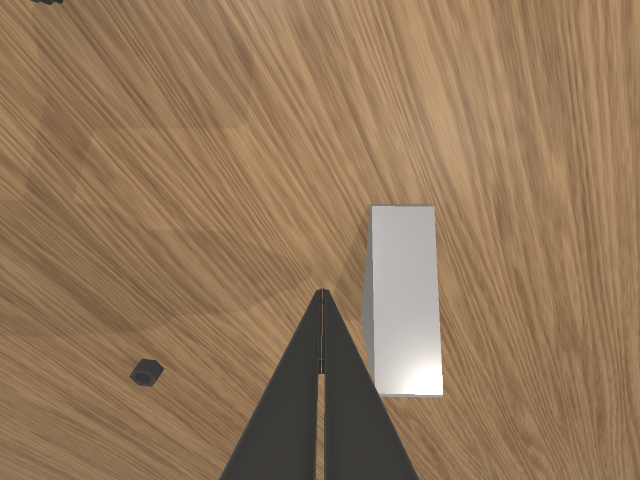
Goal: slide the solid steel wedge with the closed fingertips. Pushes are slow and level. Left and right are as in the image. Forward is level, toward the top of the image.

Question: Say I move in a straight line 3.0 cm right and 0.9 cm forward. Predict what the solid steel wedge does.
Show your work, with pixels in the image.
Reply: The push goes from (322, 294) to (388, 280).
In the image, it goes mostly right.
The center of mass is at (397, 303).
The push's line passes above the center of mass.
Pushing right, above the center of mass, turns it clockwise.
Answer: It slides, and turns clockwise by about 20° (seen from above).
